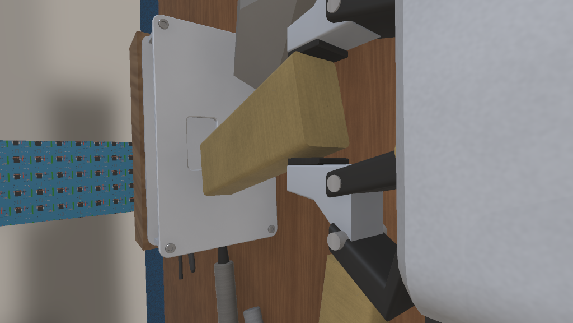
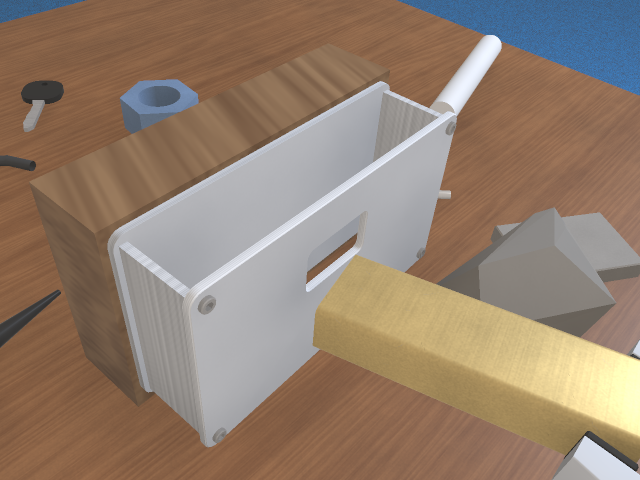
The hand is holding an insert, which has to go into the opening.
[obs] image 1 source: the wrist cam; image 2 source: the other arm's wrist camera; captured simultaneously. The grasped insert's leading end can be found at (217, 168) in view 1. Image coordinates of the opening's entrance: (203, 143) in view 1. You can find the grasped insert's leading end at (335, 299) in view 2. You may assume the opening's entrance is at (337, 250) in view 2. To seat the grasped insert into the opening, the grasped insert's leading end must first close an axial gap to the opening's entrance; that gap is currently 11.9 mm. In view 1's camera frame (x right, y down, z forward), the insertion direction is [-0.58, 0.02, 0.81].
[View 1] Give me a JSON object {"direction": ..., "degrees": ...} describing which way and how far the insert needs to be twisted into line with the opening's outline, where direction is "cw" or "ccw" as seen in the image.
{"direction": "ccw", "degrees": 2}

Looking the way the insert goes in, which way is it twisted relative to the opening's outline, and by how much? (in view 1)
Clockwise, 2°

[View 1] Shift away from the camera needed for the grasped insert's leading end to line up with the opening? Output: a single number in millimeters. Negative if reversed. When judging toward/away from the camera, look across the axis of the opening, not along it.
-2.4

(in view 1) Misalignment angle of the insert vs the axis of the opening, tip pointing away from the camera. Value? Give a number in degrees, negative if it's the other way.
0

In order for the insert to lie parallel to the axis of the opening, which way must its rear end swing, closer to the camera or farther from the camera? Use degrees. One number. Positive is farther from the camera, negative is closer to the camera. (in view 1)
0

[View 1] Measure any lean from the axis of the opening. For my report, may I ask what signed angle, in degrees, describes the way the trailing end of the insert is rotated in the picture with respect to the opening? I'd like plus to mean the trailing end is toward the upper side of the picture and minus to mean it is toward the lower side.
+13°
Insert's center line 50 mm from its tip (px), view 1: (256, 142)
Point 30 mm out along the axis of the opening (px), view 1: (223, 139)
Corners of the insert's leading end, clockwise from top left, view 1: (199, 142), (229, 143), (234, 194), (203, 196)
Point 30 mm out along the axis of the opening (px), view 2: (408, 295)
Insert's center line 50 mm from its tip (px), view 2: (483, 358)
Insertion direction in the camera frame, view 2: [-0.76, -0.47, 0.45]
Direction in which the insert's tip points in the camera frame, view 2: [-0.89, -0.33, 0.31]
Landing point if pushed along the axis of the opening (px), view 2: (308, 281)
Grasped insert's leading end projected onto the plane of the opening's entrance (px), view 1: (209, 168)
